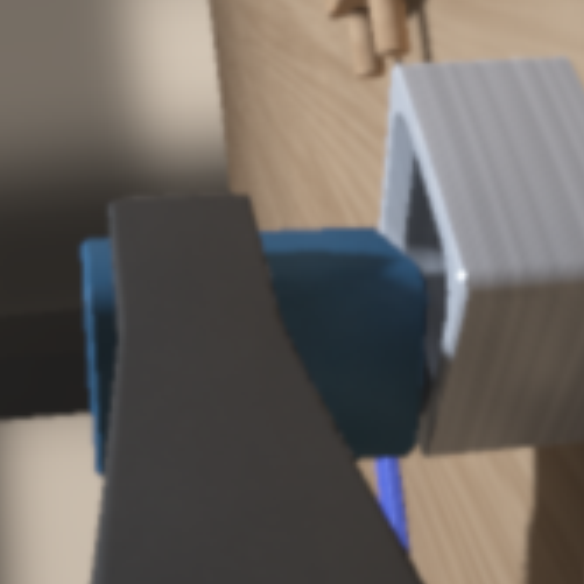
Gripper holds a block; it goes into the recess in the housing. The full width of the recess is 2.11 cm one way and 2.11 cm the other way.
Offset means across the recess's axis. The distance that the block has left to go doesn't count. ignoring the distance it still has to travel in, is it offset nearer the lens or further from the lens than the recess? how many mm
further from the lens, 4.1 mm

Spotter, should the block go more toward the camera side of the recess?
Yes

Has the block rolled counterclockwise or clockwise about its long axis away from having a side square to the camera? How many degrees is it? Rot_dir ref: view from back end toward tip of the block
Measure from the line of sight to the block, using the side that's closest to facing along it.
Clockwise, 21 degrees
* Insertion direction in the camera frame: [0.98, -0.09, -0.17]

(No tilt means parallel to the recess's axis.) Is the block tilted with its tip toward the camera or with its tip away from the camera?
It's tilted 7° with its tip away from the camera.

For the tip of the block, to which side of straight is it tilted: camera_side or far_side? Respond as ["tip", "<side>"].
["tip", "far_side"]

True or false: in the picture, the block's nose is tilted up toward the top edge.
False
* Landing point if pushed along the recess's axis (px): [410, 335]
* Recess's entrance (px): [411, 265]
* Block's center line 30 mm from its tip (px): [108, 353]
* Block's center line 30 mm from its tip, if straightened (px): [110, 362]

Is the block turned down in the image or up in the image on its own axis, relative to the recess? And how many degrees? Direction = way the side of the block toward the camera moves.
Up, 34 degrees
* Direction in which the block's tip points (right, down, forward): [1.00, -0.06, -0.05]

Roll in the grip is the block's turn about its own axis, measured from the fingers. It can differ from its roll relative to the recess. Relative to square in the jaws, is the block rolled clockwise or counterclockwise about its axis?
Counterclockwise
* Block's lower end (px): [394, 337]
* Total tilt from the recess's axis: 7 degrees
